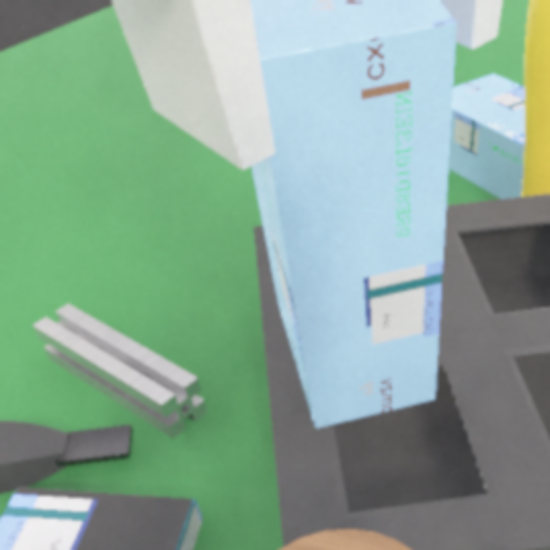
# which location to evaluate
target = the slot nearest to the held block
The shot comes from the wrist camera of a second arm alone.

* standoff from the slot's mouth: 2.34 cm
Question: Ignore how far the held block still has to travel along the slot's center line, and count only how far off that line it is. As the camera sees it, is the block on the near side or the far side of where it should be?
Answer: the far side
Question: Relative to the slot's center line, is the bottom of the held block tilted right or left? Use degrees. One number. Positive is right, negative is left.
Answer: 1
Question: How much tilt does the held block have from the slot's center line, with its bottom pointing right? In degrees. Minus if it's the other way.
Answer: 1
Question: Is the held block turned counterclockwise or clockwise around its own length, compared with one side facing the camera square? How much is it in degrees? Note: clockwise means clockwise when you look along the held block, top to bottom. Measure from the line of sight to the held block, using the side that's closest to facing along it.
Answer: 11° counterclockwise
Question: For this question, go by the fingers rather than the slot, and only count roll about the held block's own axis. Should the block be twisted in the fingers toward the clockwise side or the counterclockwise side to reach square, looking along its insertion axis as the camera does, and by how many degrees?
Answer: the counterclockwise side, 26 degrees
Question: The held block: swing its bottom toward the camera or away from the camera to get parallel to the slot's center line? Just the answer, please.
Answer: toward
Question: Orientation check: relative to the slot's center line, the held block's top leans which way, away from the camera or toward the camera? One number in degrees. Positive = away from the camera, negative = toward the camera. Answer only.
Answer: -6
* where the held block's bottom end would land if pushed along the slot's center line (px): x=356, y=422
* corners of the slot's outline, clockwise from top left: x=325, y=377, x=443, y=362, x=488, y=491, x=348, y=510
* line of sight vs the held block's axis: 45°
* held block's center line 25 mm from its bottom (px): x=344, y=259
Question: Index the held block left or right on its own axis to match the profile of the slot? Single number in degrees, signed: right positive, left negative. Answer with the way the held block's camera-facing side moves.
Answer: -6
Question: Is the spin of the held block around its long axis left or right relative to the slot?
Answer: right
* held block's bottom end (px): x=352, y=349
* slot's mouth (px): x=400, y=429
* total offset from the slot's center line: 1.16 cm
